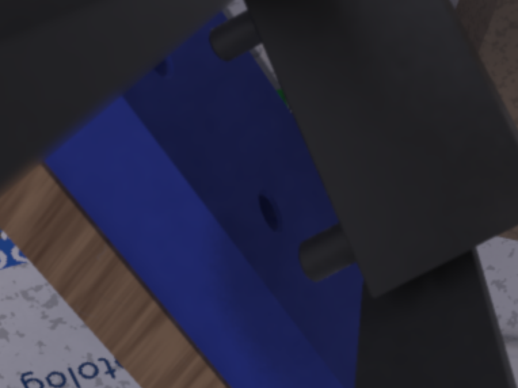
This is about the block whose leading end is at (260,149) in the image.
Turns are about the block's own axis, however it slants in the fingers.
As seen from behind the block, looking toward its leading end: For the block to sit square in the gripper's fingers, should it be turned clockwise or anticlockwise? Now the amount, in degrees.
anticlockwise, 21 degrees
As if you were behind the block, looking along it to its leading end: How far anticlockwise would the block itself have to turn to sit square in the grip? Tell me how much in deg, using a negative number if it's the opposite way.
21
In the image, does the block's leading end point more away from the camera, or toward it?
away
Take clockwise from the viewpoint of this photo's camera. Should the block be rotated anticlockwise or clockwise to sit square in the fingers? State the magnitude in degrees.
anticlockwise, 21 degrees
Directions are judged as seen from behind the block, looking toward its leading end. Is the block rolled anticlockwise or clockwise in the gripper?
clockwise
